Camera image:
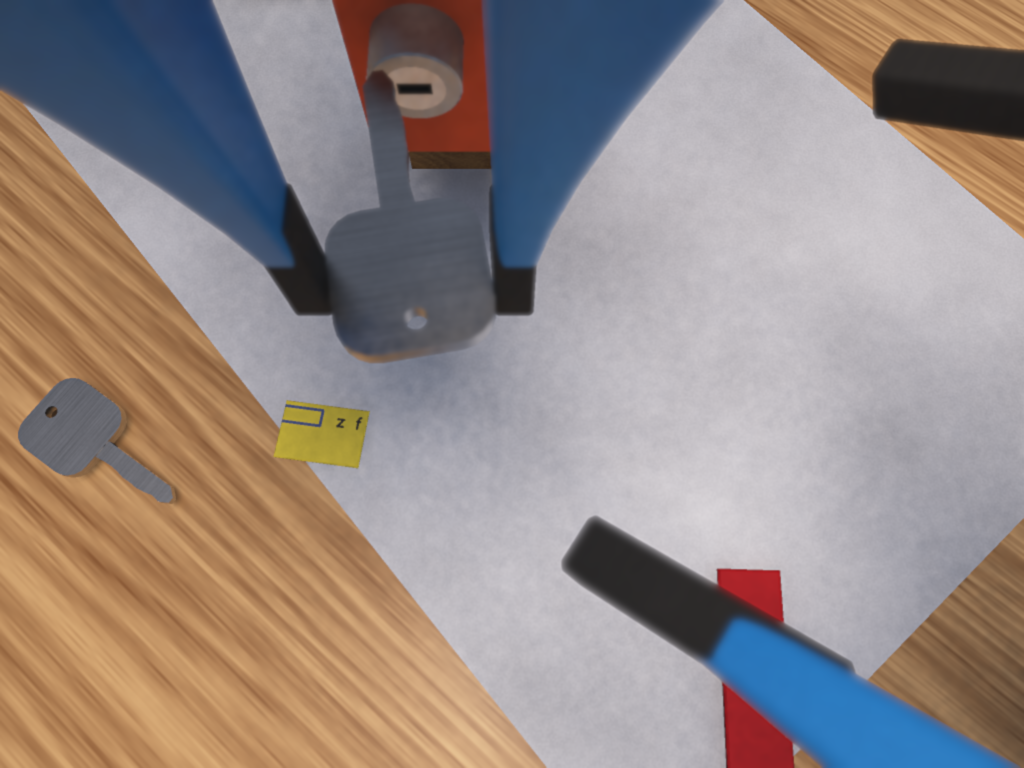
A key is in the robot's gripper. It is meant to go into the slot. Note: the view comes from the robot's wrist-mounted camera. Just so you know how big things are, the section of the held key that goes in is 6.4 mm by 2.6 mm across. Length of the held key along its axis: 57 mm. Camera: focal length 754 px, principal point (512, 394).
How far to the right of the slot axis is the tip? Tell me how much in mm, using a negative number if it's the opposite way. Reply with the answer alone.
-7.0

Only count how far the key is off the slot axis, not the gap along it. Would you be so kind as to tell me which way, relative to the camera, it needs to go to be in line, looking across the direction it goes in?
Away from the camera

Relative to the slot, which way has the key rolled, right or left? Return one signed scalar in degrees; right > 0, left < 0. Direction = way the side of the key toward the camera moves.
0

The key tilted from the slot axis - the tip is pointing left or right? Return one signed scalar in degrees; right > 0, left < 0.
-10

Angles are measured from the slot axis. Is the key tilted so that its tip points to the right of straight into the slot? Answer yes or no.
no
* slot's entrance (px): (414, 88)
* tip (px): (378, 75)
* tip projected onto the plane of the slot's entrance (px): (379, 65)
